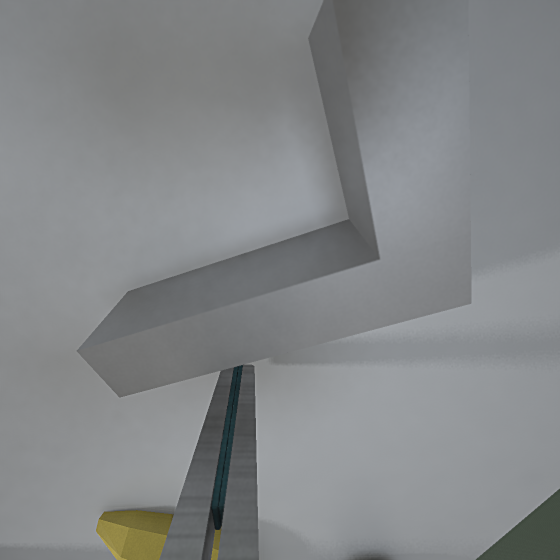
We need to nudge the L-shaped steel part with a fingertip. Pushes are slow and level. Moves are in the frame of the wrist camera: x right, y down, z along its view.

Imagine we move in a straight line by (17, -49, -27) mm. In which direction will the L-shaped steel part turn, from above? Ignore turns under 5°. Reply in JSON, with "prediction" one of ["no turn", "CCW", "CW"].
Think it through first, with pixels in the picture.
The push goes from (239, 373) to (289, 220).
In the picture, it goes mostly up.
The center of mass is at (298, 252). Projected to the push's height, it's at (297, 244).
The push's line passes left of the center of mass.
Pushing up, left of the center of mass, turns it clockwise.
Answer: {"prediction": "CW"}

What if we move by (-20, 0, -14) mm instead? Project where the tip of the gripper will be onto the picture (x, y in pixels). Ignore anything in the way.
(168, 388)

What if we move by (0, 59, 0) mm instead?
(239, 538)

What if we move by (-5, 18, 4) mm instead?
(227, 417)

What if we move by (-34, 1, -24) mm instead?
(105, 405)
